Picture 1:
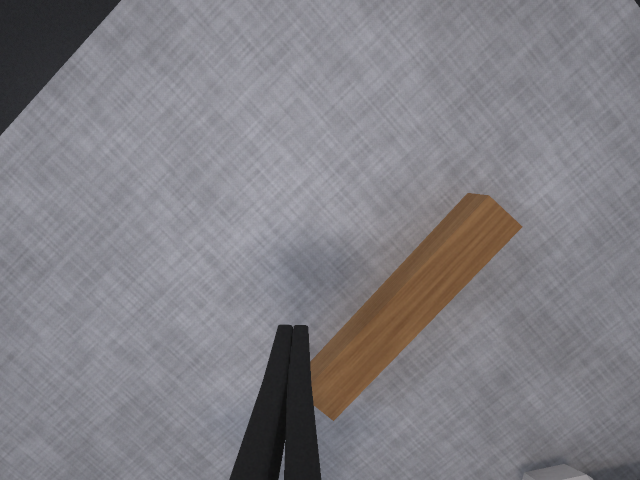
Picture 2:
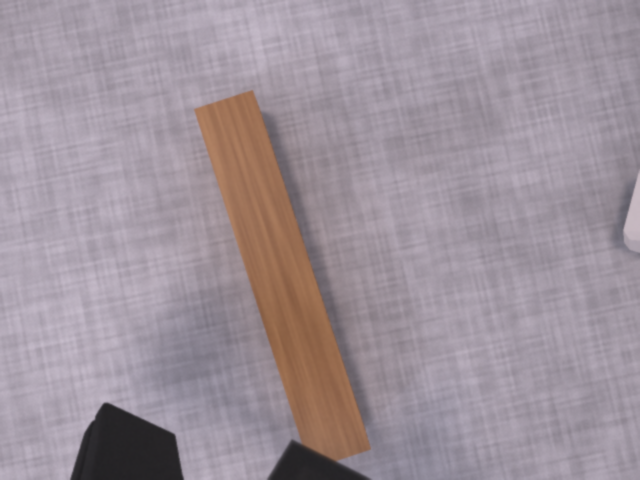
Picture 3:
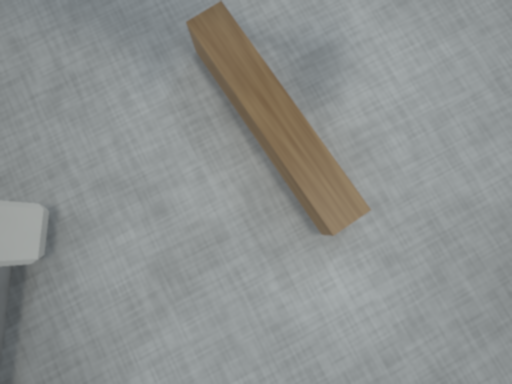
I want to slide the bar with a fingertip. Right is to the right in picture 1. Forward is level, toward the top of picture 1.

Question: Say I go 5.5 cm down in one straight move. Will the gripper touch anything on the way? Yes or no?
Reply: No
